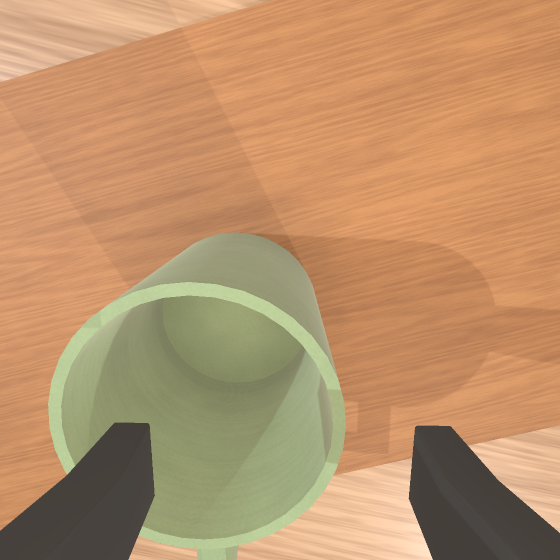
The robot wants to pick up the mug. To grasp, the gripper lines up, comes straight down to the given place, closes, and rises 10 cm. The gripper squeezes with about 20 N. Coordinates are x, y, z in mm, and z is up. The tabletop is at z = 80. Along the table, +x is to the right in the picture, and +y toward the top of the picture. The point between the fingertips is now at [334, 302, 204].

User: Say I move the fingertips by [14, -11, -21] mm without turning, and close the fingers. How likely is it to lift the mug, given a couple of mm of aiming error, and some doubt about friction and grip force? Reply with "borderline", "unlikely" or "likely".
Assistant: borderline
